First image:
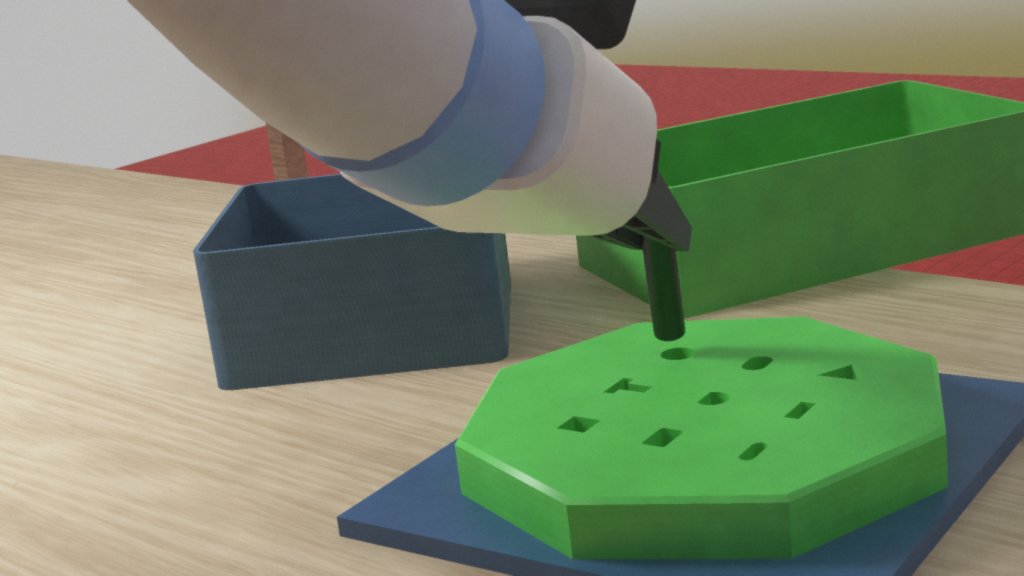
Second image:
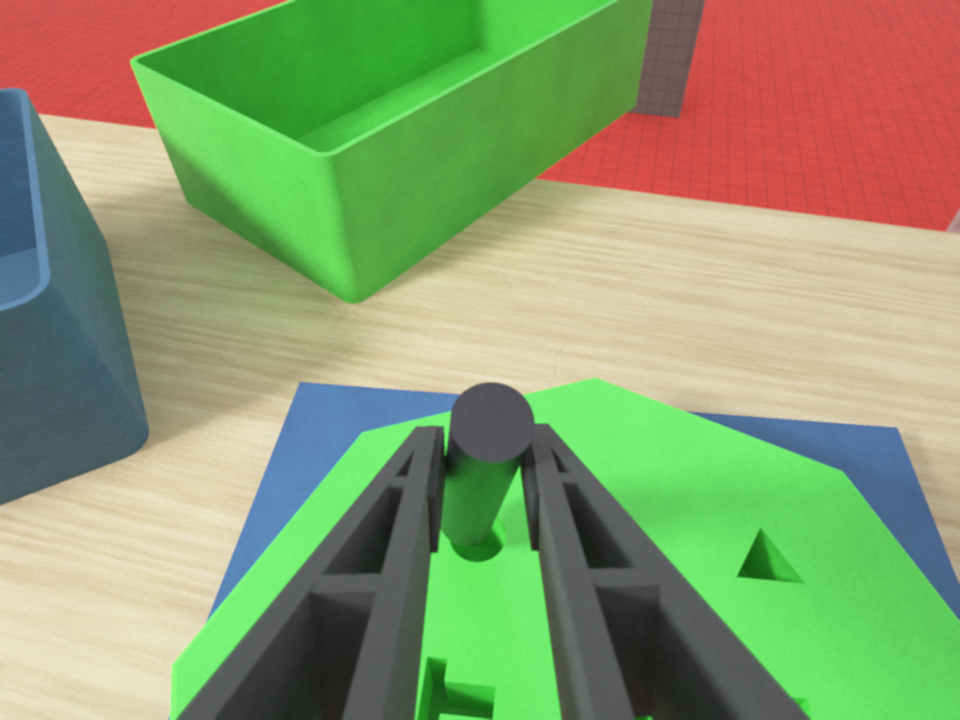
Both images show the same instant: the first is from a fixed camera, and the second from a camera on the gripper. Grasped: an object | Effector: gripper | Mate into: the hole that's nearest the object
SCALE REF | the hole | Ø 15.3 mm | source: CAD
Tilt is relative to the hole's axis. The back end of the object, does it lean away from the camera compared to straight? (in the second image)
No
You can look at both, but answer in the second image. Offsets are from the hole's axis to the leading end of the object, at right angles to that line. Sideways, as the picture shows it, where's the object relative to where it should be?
Too far left
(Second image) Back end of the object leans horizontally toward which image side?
Right
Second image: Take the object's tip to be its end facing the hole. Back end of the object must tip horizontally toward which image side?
Left
